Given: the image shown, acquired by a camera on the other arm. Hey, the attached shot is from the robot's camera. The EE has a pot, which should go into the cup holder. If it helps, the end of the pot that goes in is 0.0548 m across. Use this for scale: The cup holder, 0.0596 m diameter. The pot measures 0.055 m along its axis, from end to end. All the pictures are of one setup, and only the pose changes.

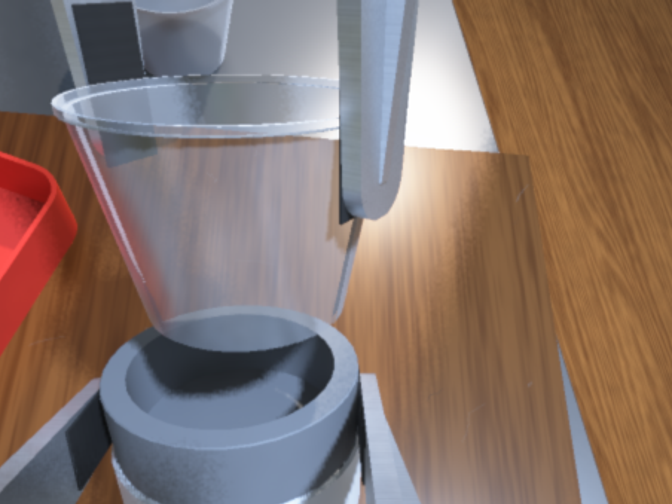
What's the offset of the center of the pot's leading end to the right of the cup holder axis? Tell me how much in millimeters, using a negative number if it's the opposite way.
6

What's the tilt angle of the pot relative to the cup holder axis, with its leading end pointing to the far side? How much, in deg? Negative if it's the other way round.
-1.0

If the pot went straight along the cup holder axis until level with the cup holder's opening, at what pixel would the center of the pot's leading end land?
[252, 349]

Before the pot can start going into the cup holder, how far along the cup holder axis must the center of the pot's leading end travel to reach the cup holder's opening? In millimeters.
16 mm

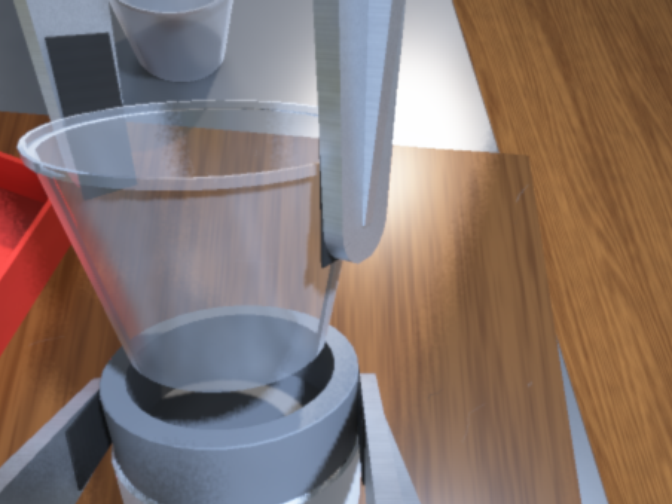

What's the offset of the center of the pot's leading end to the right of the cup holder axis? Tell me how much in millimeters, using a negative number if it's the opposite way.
0

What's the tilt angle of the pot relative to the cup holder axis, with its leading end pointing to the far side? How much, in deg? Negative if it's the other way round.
0.0

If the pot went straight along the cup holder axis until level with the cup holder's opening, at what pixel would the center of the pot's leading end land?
[232, 363]

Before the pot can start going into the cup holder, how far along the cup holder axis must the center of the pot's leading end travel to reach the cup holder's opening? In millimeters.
10 mm

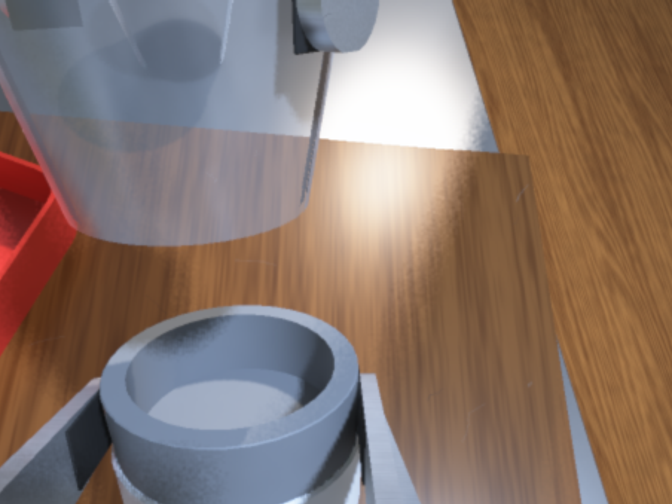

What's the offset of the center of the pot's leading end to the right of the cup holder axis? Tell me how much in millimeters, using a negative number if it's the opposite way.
-5

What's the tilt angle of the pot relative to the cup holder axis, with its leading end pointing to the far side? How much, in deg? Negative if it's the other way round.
0.0

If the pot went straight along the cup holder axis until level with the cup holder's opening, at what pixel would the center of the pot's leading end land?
[215, 376]

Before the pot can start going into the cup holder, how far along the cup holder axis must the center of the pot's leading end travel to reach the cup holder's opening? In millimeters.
50 mm

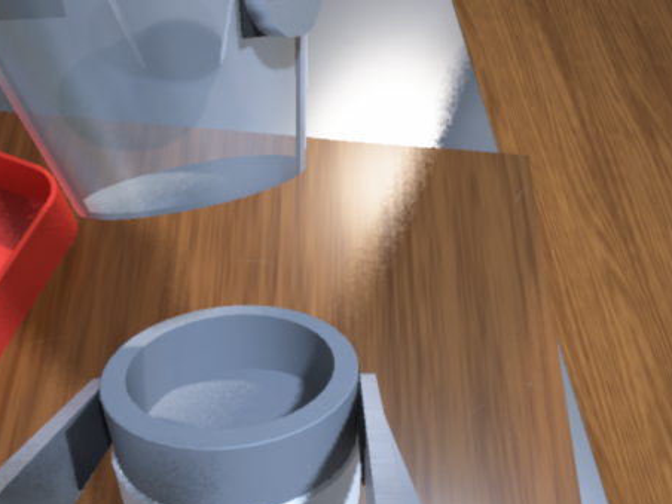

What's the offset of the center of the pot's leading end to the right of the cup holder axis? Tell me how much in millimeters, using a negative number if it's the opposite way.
-4

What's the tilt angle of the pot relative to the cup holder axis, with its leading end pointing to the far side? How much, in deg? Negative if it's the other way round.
-6.2

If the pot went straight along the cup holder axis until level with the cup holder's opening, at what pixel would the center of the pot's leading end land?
[217, 363]

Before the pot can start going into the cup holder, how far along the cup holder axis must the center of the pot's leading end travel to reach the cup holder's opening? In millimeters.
52 mm

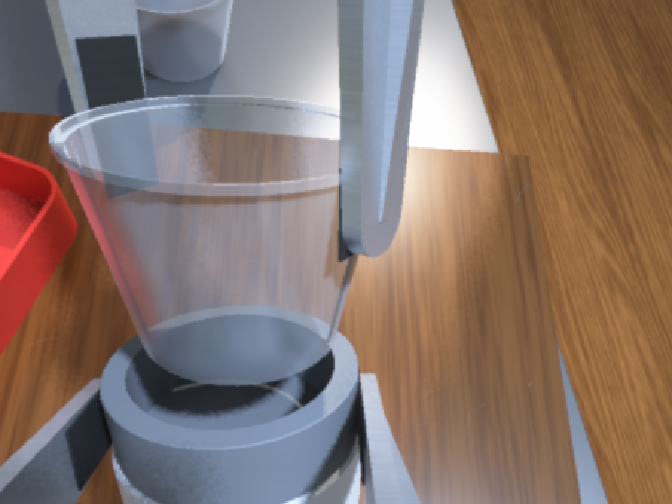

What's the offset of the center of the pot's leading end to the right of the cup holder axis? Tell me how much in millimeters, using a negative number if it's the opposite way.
4

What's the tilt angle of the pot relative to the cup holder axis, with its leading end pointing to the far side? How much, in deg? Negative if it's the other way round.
2.3

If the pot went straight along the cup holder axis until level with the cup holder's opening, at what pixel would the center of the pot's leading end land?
[244, 354]

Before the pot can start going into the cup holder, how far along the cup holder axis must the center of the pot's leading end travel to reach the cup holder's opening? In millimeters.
9 mm

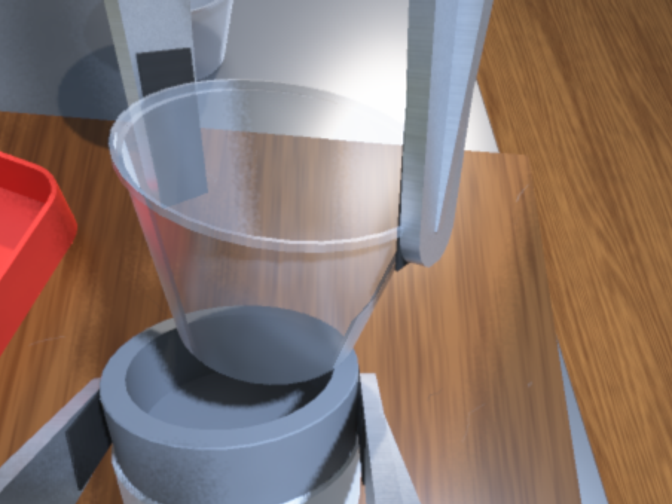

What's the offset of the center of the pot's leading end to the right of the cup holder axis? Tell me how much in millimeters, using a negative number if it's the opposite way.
12

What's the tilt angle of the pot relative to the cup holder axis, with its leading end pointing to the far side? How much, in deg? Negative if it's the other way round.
13.8

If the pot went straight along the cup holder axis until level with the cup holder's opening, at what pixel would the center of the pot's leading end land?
[270, 338]

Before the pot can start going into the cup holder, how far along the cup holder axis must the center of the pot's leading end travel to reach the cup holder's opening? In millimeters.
7 mm

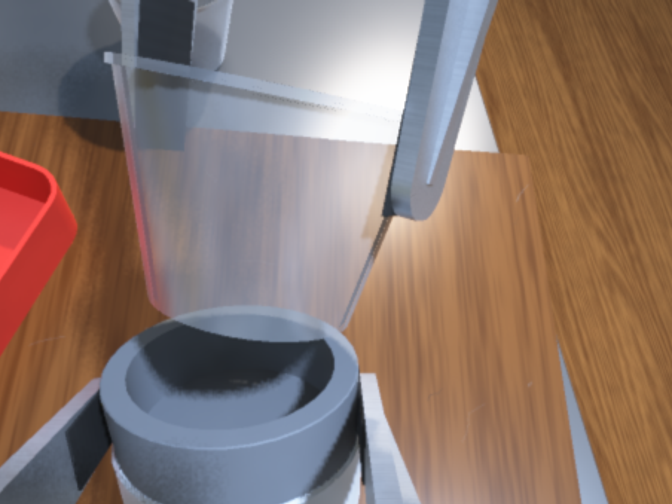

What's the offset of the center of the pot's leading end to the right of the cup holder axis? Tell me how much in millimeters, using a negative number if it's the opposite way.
7

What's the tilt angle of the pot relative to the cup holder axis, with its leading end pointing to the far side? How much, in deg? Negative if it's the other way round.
-8.5

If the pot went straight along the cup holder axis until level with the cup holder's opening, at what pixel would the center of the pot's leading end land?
[256, 359]

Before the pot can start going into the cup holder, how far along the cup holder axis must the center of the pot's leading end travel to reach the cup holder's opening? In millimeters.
19 mm

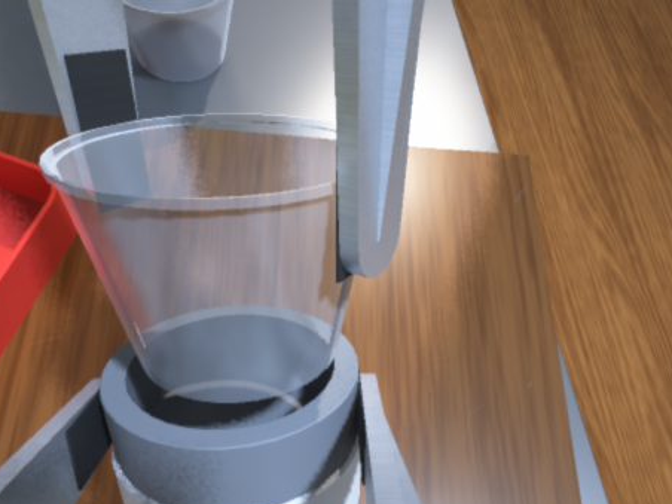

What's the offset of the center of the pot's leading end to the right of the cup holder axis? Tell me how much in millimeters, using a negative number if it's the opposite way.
3

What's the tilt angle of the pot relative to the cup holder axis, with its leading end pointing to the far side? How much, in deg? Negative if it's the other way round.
0.1

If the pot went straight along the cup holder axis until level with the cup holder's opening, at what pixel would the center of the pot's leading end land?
[243, 362]

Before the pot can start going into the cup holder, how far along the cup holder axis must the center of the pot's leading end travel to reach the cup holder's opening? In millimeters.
6 mm
